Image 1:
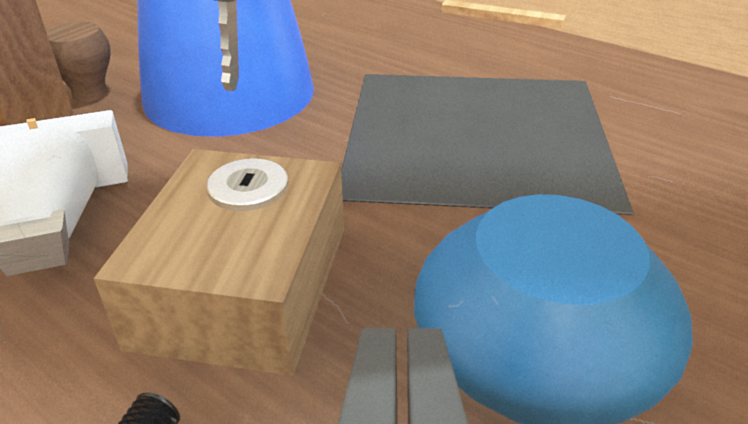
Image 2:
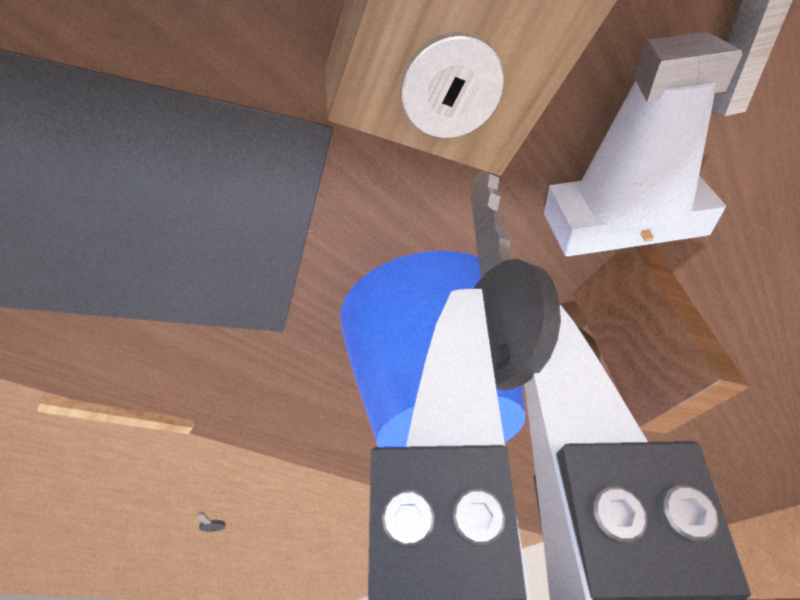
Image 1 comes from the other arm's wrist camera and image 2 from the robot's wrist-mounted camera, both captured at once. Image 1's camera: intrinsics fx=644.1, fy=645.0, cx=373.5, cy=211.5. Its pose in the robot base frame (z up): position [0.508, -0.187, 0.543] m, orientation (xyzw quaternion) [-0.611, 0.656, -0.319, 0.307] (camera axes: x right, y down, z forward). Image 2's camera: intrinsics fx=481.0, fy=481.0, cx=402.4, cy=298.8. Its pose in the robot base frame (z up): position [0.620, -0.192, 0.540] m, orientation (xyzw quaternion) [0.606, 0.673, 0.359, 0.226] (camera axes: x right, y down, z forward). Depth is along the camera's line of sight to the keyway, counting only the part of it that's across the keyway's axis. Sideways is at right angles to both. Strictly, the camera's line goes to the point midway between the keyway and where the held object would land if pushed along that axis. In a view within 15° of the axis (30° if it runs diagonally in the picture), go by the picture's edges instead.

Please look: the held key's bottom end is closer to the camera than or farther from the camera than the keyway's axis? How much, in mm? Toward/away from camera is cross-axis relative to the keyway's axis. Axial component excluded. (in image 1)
3 mm farther

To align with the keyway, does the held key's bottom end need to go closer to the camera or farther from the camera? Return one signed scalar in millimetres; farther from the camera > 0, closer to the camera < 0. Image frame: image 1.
-3

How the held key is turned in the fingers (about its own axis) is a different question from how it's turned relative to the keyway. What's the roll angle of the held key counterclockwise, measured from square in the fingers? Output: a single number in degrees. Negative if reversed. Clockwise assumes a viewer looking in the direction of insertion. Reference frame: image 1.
-30

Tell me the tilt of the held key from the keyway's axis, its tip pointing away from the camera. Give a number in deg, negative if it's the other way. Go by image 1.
-8
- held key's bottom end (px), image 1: (230, 89)
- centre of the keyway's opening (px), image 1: (247, 179)
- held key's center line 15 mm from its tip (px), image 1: (228, 35)
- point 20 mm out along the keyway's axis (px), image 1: (237, 120)
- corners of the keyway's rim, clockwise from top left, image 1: (246, 172), (255, 173), (247, 186), (238, 185)
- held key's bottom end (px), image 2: (483, 175)
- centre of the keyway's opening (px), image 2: (453, 92)
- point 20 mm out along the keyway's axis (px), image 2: (472, 139)
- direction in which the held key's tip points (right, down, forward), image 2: [-0.02, -0.85, 0.53]
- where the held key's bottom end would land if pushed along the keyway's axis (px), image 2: (454, 105)
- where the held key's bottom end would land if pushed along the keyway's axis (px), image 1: (244, 173)
